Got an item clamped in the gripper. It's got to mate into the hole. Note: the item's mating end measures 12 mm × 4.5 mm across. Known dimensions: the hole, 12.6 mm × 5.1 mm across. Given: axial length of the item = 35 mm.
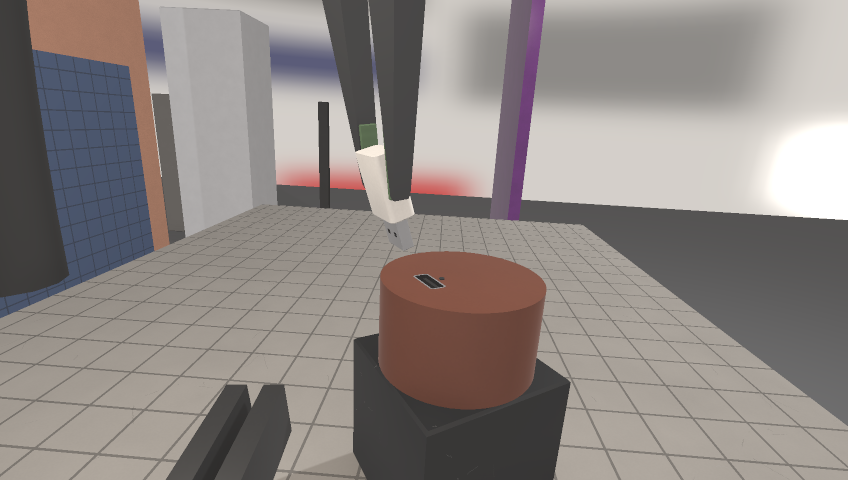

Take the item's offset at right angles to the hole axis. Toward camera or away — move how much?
8.9 mm toward the camera.

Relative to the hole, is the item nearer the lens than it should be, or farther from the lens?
Farther

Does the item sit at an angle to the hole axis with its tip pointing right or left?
right

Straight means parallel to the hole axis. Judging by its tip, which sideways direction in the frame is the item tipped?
Right

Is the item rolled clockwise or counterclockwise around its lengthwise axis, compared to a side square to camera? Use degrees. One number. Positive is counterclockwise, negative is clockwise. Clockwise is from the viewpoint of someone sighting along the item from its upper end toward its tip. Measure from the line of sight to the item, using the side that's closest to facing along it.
21

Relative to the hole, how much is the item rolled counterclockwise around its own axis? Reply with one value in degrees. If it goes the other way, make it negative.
0

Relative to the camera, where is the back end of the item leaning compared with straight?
Toward the camera
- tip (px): (401,244)
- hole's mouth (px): (429,281)
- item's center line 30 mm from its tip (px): (379,165)
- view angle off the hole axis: 68 degrees
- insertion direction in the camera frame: [-0.05, 0.96, 0.28]
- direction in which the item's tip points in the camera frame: [0.22, 0.88, 0.42]
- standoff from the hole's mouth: 10.4 mm
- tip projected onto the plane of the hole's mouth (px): (400,270)
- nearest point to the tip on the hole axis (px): (430,253)
